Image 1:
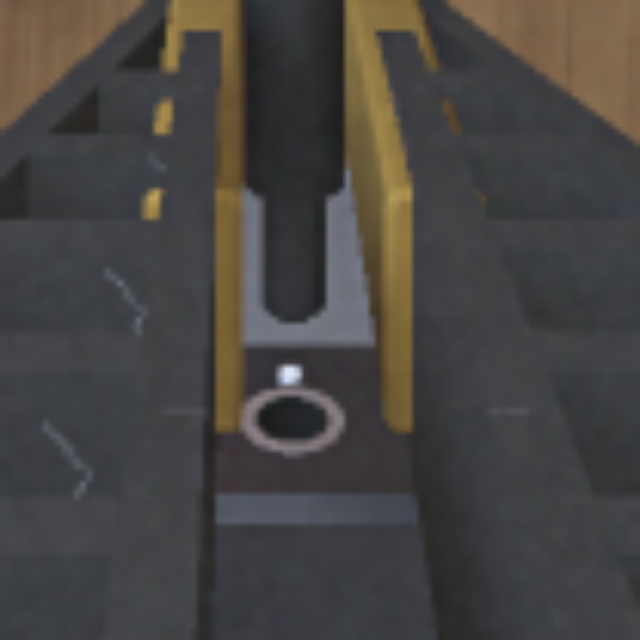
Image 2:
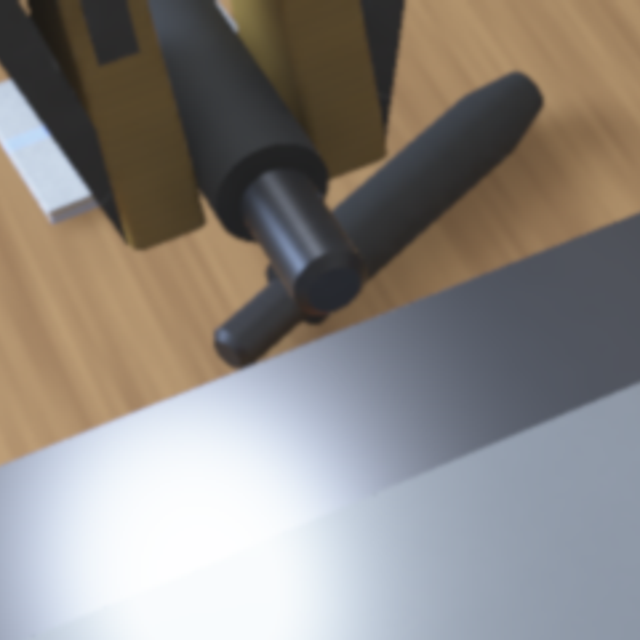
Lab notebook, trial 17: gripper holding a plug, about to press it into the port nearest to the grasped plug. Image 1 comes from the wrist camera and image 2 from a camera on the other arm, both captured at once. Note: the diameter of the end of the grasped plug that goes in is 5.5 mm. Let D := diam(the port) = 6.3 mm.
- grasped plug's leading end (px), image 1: (294, 310)
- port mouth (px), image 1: (292, 419)
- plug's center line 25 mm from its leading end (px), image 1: (292, 12)
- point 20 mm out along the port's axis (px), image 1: (291, 184)
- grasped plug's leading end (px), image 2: (335, 290)
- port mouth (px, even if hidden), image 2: (401, 411)
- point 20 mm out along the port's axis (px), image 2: (285, 229)
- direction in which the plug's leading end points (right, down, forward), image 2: [0.49, 0.69, -0.53]
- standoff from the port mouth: 10.5 mm
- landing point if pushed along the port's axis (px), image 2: (398, 388)
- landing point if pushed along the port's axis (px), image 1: (294, 436)
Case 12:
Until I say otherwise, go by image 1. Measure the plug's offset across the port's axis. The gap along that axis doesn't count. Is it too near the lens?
Yes
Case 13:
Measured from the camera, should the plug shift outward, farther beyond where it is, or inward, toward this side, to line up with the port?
Outward
